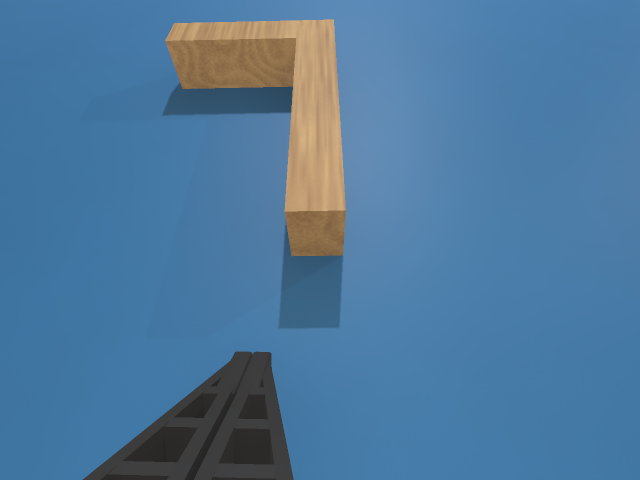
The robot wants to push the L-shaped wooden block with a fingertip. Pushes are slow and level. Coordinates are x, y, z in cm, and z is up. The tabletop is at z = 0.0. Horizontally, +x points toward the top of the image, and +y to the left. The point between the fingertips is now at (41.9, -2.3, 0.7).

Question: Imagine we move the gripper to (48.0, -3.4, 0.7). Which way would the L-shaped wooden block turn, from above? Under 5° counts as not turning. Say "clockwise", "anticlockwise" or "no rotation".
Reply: no rotation

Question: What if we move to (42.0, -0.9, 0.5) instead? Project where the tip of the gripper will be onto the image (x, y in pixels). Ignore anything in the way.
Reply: (215, 361)

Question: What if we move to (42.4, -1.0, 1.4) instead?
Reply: (214, 342)

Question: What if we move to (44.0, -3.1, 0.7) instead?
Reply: (280, 306)
